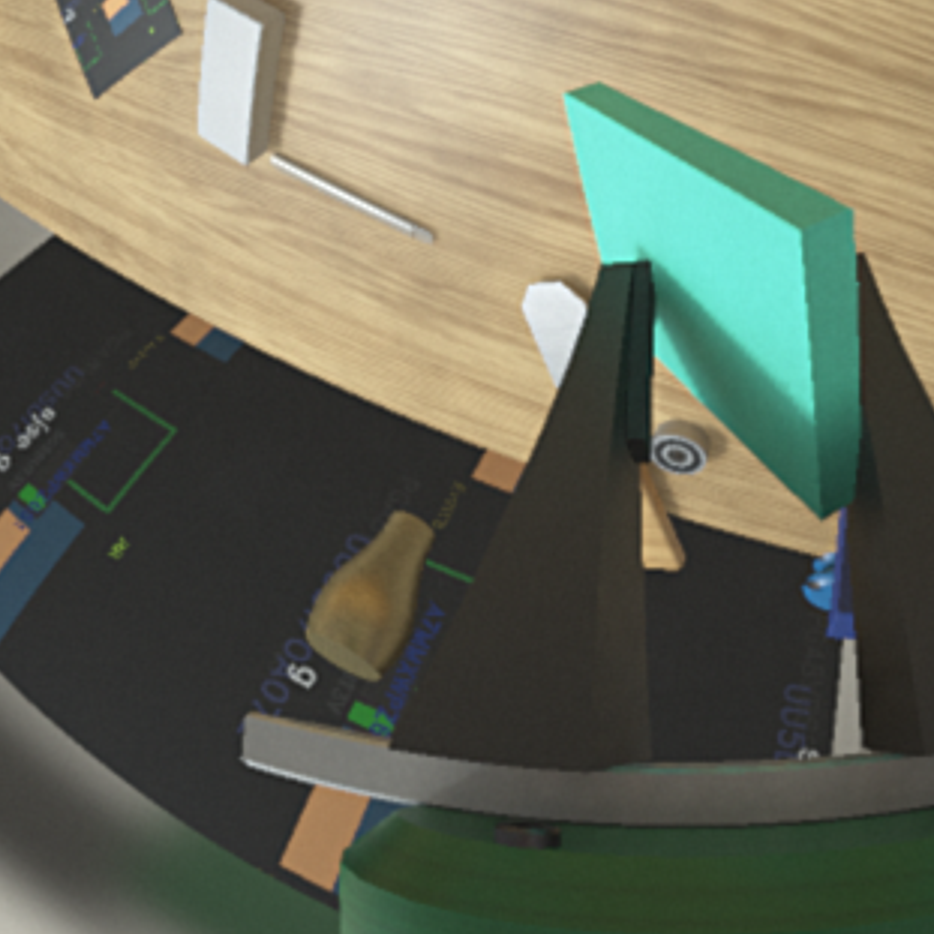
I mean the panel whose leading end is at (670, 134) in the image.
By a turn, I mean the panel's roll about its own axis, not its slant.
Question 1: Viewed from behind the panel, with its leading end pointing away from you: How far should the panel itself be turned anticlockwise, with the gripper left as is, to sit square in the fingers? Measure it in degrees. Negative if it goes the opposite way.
32
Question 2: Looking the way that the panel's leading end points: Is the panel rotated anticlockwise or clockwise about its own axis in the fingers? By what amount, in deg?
Clockwise, 32 deg
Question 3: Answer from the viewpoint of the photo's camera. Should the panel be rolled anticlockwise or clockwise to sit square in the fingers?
Clockwise
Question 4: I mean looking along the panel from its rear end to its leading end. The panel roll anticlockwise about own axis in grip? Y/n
No
